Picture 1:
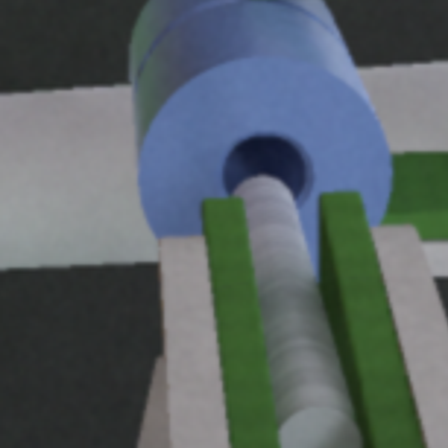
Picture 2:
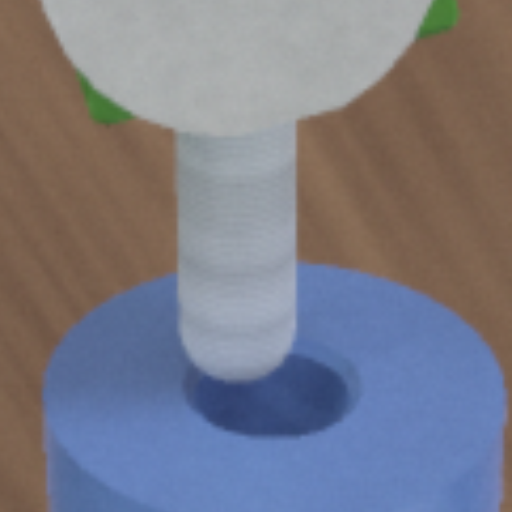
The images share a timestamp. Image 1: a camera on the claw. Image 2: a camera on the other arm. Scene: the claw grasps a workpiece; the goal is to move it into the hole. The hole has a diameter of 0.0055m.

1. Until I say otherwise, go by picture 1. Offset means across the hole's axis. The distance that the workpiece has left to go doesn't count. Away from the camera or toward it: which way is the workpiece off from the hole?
away

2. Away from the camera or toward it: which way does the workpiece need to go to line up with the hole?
toward

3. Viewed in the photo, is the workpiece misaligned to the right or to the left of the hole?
Left

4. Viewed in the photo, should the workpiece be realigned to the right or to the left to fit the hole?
Right

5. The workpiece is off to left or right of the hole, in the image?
Left
